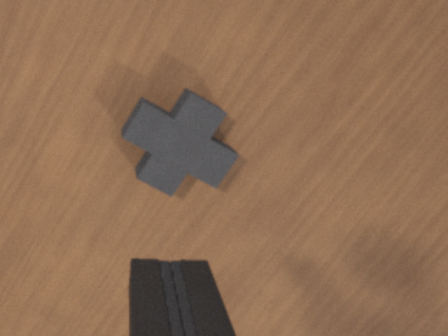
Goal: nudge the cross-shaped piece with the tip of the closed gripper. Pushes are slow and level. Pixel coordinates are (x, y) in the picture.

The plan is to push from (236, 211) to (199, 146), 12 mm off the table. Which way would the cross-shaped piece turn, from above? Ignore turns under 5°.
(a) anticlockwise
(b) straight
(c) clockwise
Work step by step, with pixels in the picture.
In the picture, it goes mostly up.
The center of mass is at (178, 142).
The push's line passes right of the center of mass.
Pushing up, right of the center of mass, turns it counterclockwise.
Answer: a
